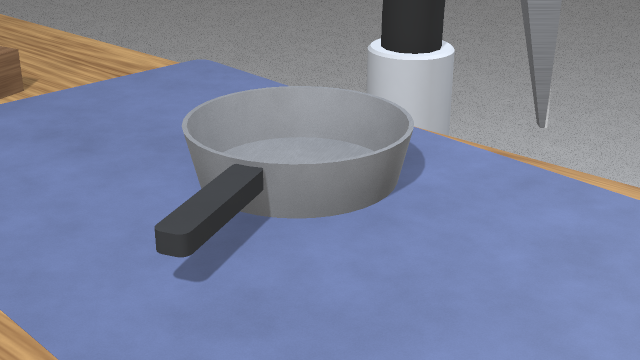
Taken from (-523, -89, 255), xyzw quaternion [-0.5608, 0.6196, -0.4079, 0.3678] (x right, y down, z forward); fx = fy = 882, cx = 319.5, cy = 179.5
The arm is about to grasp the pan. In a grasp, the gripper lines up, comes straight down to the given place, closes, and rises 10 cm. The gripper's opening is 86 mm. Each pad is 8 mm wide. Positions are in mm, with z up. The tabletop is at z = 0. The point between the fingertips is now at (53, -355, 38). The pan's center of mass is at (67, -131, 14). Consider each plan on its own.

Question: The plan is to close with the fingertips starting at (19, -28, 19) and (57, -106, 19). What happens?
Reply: It swings in the fingers, since they grip too far from its center of mass.

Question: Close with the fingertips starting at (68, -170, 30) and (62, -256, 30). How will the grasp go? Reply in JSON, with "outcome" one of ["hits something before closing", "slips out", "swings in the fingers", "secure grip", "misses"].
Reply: {"outcome": "swings in the fingers"}
